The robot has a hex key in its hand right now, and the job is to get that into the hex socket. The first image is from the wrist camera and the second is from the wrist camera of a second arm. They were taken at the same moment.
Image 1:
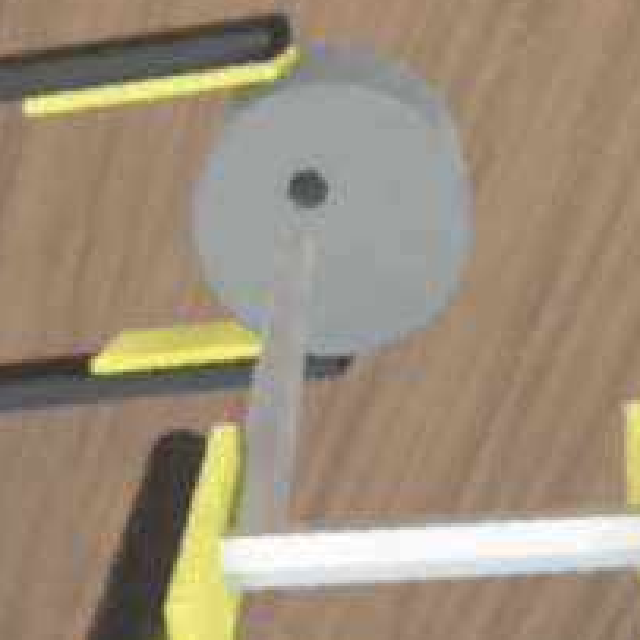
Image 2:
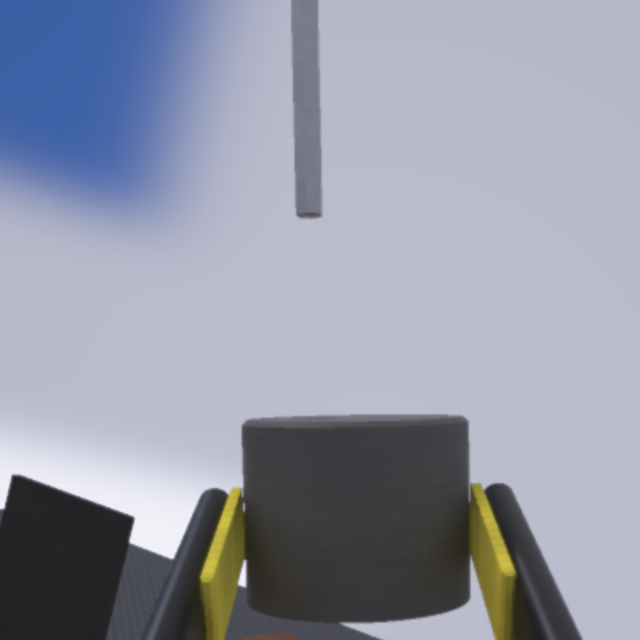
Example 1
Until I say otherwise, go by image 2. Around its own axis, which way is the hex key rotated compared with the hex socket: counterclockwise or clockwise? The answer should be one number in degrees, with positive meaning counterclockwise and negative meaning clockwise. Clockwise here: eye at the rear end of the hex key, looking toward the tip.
-8
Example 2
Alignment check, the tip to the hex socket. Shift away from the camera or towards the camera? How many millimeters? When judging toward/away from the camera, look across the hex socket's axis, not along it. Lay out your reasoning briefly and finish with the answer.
Image 2: tip at (309, 216), hex socket at (324, 418)
Image 1: tip at (297, 244), hex socket at (307, 190)
Let g be the gap along the axis, d the offset away from image 2's camera, and s the offset to the right in image 2
s ≈ -1.5 mm
In image 2 it looks 27.8 mm out along the axis: 1.0 g + 0.03 d = 27.8
In image 1 it looks -0.3 mm across the axis (right is positive): 0.93 d + 0.37 s = -0.3
Solving: g = 27.8 mm, d = 0.3 mm
=> towards, 0.3 mm
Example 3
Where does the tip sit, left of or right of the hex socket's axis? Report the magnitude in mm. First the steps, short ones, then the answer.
Tip at (309, 216), hex socket at (324, 418)
Gap along the axis ≈ 27.8 mm
Pushed straight in, it lands at (313, 418)
Its miss has a component of 10.5 px left
Scale that way ≈ 7.12 px/mm
Offset = 10.5 / 7.12 = 1.5 mm
=> left, 1.5 mm
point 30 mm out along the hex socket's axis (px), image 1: (297, 265)
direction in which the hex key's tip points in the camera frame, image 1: [-0.02, -0.33, 0.94]
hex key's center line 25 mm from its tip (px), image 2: (305, 29)
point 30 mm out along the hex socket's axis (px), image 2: (319, 200)
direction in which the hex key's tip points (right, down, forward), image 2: [0.02, 1.00, 0.09]
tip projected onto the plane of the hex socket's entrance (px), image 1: (306, 177)
